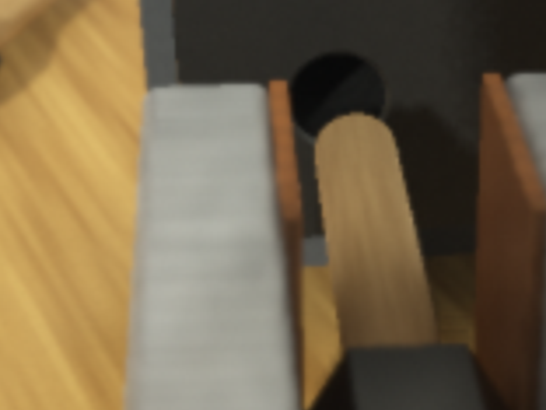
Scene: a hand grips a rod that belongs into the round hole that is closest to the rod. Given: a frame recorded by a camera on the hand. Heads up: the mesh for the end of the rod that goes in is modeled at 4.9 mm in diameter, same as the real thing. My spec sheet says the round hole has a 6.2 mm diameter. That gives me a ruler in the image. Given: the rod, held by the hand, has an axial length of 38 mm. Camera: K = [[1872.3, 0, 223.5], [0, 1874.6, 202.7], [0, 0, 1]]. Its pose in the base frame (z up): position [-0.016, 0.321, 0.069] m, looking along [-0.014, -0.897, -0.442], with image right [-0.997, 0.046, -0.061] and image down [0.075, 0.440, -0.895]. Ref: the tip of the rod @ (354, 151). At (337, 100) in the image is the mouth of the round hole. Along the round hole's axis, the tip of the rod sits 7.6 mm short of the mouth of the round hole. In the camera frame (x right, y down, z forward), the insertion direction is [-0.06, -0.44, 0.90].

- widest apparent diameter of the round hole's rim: 96 px
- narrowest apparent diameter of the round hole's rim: 88 px
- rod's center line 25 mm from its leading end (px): (394, 368)
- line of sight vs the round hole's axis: 24.0°
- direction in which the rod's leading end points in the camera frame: [-0.01, -0.45, 0.89]
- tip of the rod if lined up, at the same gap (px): (352, 149)
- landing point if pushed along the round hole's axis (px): (340, 102)
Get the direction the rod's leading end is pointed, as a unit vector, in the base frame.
[-0.03, -1.00, 0.00]
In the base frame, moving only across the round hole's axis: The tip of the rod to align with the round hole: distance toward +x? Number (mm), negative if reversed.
0.2
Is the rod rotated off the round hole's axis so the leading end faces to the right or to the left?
right
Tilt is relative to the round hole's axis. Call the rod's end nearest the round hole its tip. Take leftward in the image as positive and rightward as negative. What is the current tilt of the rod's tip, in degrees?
-2.6°
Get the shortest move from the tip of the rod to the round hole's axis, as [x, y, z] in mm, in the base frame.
[0.2, 0.0, 0.1]
